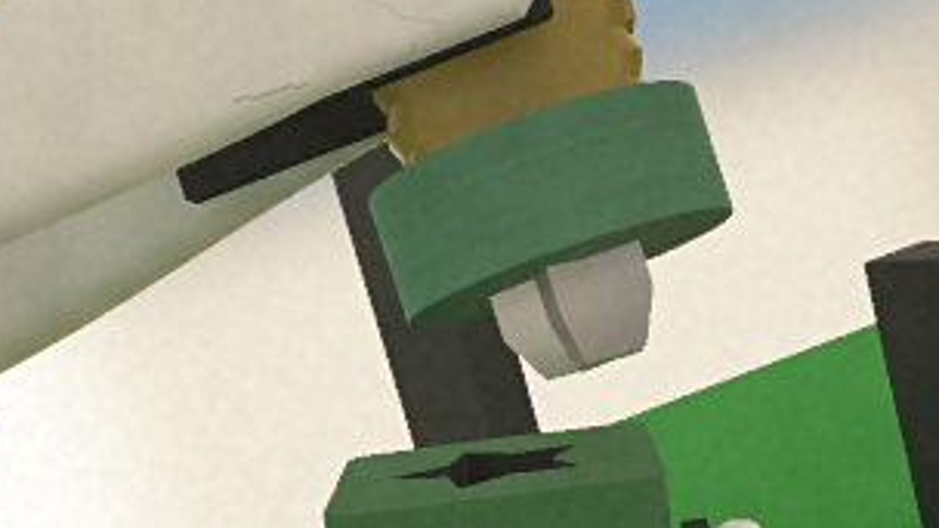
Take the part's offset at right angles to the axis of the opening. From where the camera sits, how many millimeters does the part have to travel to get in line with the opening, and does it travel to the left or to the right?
10 mm, to the left

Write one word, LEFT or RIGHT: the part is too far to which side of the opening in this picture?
RIGHT

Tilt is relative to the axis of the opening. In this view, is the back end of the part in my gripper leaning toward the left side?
Yes

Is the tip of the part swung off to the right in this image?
Yes.

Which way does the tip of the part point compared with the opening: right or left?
Right

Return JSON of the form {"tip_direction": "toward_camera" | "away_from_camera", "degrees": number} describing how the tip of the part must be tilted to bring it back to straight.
{"tip_direction": "away_from_camera", "degrees": 12.2}
